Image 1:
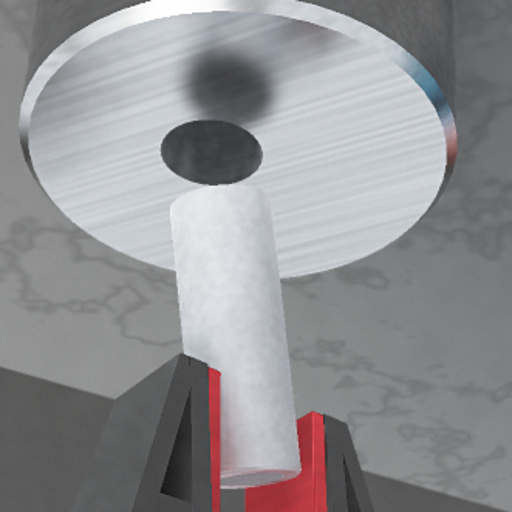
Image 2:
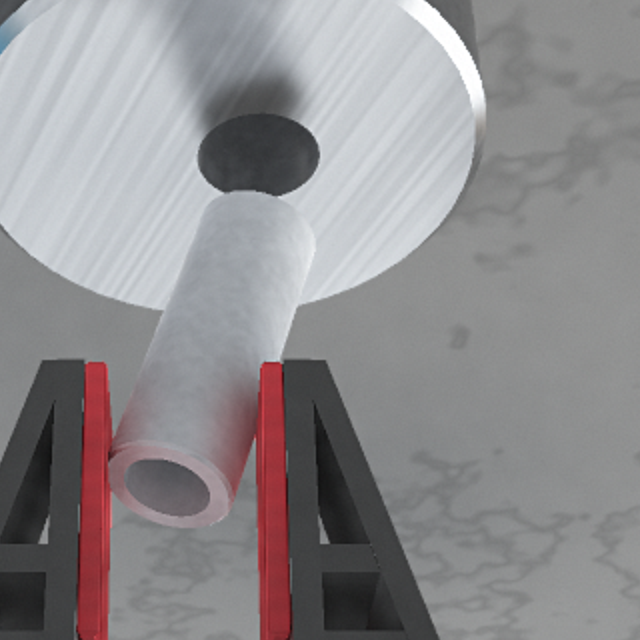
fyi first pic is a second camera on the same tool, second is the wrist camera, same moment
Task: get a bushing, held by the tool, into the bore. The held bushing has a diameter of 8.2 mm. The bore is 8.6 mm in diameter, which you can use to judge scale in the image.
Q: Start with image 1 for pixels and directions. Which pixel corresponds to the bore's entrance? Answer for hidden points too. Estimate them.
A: x=211, y=153
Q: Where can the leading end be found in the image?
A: x=220, y=205
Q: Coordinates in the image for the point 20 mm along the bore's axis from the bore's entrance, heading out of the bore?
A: x=196, y=364
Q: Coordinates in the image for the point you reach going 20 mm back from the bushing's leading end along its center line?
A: x=245, y=447
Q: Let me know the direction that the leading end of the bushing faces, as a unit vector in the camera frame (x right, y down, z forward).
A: [-0.10, -0.98, 0.16]
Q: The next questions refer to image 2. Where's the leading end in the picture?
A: x=256, y=236
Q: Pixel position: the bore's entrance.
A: x=258, y=157
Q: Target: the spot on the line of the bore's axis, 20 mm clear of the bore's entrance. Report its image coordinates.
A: x=266, y=392
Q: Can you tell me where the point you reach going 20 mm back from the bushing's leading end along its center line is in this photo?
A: x=178, y=456
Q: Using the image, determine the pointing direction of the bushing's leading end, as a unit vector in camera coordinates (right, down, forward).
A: [0.27, -0.76, 0.59]
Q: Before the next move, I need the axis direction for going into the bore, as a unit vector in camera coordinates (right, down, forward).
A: [0.00, -0.85, 0.53]
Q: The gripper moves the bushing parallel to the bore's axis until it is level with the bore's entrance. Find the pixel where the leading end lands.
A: x=254, y=172
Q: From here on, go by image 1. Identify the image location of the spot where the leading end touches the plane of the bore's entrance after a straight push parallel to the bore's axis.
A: x=224, y=146
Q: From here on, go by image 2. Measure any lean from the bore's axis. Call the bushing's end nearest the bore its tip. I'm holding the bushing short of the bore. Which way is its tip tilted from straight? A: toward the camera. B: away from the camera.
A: B
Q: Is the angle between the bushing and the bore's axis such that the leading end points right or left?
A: Right
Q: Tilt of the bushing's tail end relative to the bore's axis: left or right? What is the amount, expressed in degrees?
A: Left, 15.1 degrees
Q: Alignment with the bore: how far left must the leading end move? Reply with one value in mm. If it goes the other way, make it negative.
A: -0.3
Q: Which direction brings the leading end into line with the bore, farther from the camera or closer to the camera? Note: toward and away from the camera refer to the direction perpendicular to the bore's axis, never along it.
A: Closer
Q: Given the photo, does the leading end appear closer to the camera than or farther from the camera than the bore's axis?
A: Farther
